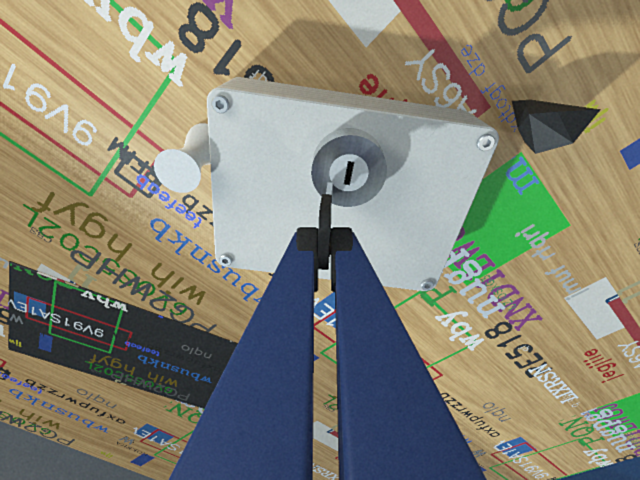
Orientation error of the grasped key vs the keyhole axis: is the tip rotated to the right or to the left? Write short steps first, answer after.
Tip at [330, 191]
30 mm back along its center line: [326, 222]
If it were straight, that would be at [329, 230]
The difference has a component of 2.7 px to the left
At about 3.13 px/mm, that's 2.7 / 3.13 = 0.9 mm
Its tail end leans asin(0.9 / 30) = 2° that way, so its tip points to the right
=> right
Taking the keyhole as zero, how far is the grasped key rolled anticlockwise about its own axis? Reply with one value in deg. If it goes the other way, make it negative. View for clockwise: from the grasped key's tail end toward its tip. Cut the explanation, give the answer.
7
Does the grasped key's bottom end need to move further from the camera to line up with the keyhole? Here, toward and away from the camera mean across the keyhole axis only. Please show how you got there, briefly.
Tip at [330, 191], keyhole at [348, 173]
Gap along the axis ≈ 0.3 mm
Pushed straight in, it lands at [330, 190]
Its miss has a component of 16.4 px further from the camera
Scale that way ≈ 2.38 px/mm
Offset = 16.4 / 2.38 = 6.9 mm
=> no
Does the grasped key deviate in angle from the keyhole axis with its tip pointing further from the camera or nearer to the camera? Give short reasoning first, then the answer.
Tip at [330, 191]
30 mm back along its center line: [326, 222]
If it were straight, that would be at [329, 230]
The difference has a component of 7.8 px nearer to the camera
At about 2.69 px/mm, that's 7.8 / 2.69 = 2.9 mm
Its tail end leans asin(2.9 / 30) = 6° that way, so its tip points further from the camera
=> further
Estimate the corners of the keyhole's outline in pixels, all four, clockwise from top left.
[347, 160], [354, 161], [350, 185], [343, 184]
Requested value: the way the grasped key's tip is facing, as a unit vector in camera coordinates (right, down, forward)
[0.07, -0.47, 0.88]
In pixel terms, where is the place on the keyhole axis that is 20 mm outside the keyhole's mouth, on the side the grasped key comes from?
[351, 195]
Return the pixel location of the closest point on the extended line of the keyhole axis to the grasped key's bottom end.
[348, 173]
